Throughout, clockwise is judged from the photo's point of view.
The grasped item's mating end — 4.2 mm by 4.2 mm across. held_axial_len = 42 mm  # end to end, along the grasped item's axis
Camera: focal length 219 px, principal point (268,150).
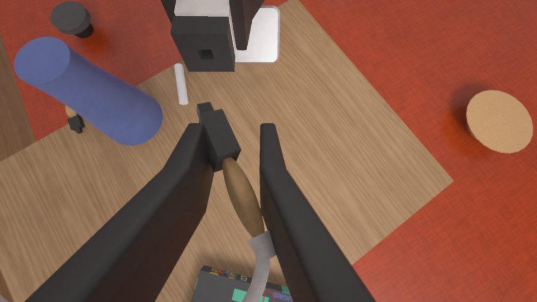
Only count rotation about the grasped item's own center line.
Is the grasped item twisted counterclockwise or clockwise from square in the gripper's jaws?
Clockwise
